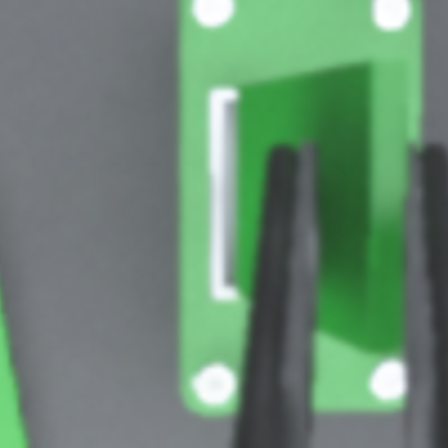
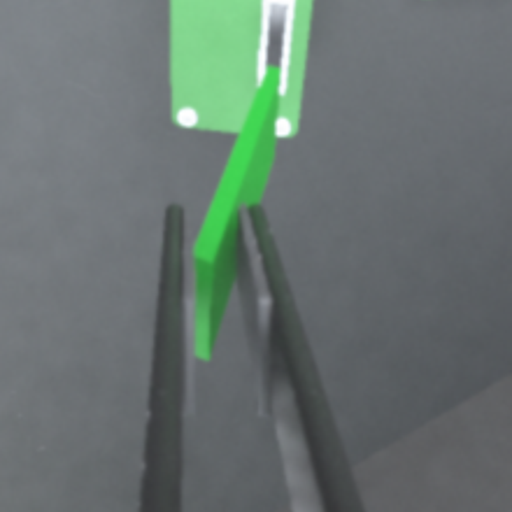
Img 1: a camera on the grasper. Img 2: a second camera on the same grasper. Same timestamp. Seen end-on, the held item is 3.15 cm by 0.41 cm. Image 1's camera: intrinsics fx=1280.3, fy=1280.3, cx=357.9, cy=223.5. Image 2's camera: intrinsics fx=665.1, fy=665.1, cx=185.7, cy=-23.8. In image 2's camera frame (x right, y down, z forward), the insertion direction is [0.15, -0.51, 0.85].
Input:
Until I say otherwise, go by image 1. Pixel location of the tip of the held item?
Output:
(248, 190)

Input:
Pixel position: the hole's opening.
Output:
(237, 194)

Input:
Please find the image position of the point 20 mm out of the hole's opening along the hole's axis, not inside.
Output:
(244, 196)

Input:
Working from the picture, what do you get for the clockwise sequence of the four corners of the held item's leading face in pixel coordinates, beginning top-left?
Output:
(234, 86), (261, 86), (261, 294), (235, 295)

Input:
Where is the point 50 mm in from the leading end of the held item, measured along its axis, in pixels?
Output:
(357, 204)

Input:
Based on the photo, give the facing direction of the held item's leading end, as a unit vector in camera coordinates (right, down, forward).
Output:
[-0.33, -0.05, 0.94]

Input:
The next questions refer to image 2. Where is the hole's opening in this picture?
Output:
(274, 48)

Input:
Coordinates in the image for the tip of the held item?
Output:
(270, 113)

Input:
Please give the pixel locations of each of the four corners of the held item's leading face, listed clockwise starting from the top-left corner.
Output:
(267, 65), (282, 68), (274, 157), (259, 154)

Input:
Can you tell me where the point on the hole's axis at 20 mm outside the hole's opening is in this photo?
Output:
(272, 91)

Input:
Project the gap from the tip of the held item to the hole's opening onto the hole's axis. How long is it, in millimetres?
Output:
28.0 mm

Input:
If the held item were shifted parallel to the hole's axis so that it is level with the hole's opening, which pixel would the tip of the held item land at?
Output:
(274, 50)

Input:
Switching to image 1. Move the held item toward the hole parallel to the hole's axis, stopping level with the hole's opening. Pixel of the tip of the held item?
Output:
(238, 188)

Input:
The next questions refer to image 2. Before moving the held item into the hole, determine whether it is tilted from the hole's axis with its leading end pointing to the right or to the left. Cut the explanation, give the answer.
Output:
Right

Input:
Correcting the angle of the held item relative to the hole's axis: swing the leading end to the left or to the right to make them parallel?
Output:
Left

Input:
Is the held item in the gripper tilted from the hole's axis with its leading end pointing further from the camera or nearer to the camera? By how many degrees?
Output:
Further, 1°

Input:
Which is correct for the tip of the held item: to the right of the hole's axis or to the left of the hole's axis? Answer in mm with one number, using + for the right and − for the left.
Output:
-0.1

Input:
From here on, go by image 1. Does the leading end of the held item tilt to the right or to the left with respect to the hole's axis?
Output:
Left

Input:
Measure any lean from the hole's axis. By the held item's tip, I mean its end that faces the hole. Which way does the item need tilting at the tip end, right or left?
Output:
Right
